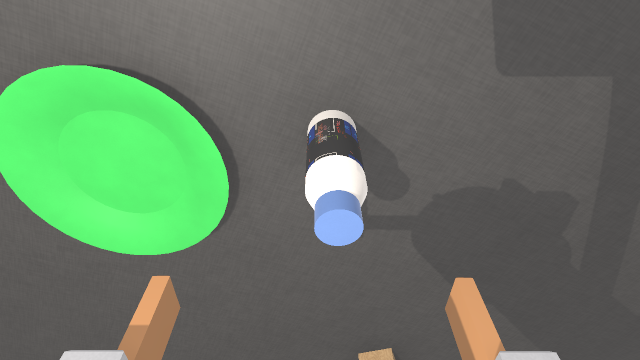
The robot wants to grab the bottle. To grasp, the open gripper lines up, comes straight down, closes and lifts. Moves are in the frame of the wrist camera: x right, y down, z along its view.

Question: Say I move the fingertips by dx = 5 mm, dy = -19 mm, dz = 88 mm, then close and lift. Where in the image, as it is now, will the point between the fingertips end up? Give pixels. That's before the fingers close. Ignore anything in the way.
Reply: (324, 215)

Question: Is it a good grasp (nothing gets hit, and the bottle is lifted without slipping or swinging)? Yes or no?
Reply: Yes
